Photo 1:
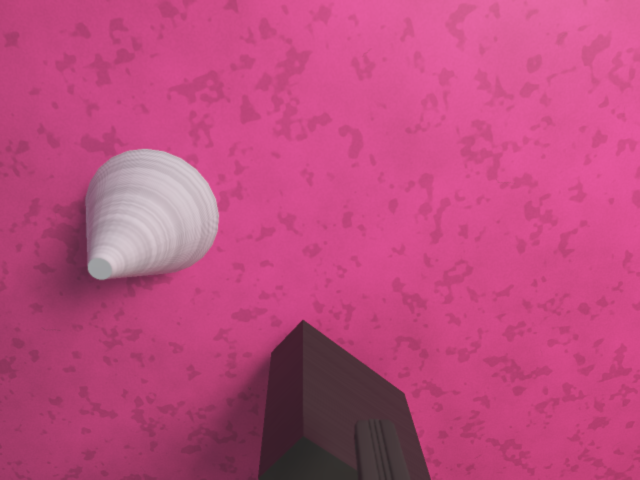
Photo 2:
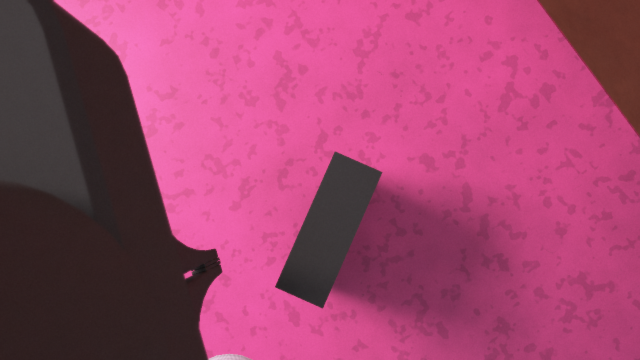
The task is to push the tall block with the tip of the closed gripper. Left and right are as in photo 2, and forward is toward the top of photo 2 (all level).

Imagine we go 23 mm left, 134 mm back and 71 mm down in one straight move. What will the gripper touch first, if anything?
The plastic cone
